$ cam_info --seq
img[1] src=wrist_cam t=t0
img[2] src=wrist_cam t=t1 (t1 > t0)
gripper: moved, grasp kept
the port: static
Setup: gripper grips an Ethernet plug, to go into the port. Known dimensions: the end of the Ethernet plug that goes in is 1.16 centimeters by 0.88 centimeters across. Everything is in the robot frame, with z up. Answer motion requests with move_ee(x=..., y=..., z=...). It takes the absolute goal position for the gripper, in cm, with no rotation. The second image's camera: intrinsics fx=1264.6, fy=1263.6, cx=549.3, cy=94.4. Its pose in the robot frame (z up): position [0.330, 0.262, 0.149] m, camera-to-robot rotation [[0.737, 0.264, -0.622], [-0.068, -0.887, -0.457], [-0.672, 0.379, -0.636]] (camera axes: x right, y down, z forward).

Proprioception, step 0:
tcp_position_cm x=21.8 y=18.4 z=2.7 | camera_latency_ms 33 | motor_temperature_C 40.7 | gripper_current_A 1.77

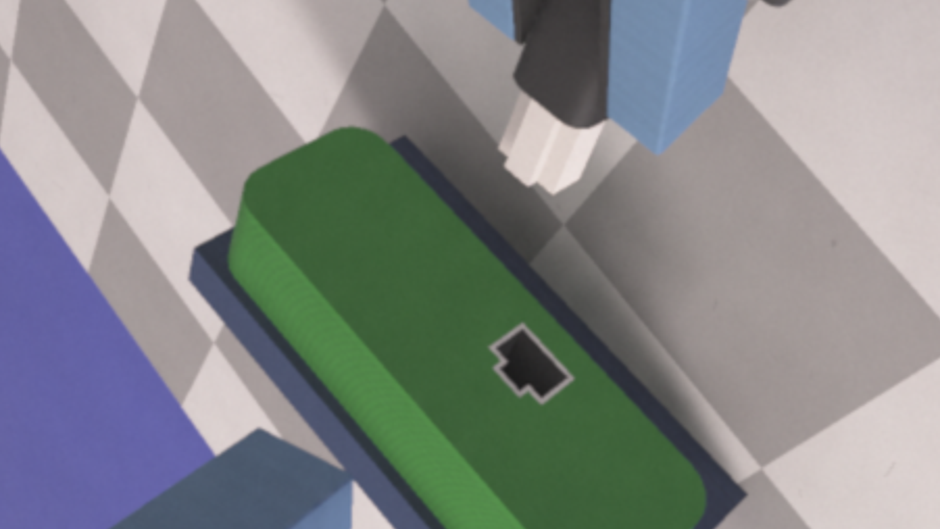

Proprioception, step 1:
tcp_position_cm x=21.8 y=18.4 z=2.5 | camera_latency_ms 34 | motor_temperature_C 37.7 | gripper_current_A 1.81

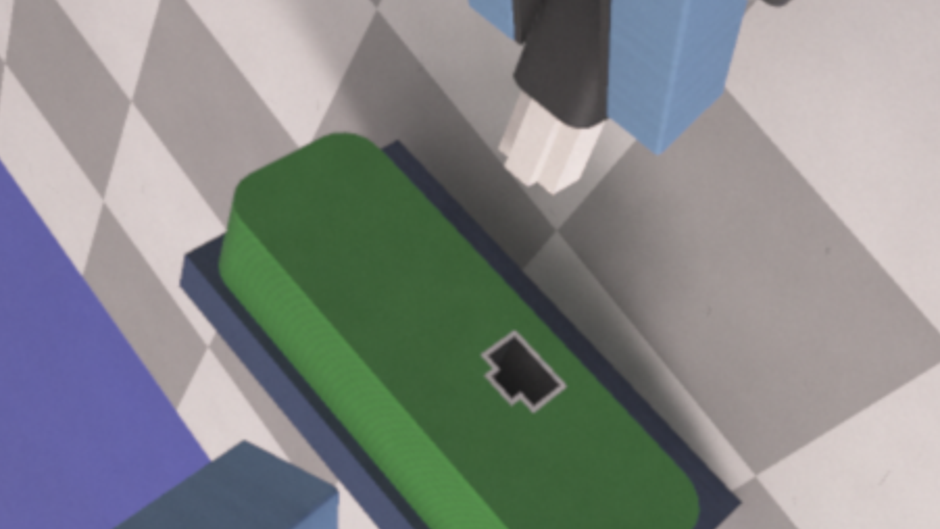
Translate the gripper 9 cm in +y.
move_ee(x=21.8, y=27.4, z=2.5)
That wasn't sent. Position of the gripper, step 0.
x=21.8 y=18.4 z=2.7
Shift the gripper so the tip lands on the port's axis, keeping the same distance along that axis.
move_ee(x=23.1, y=17.7, z=2.6)
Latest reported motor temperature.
37.7 C
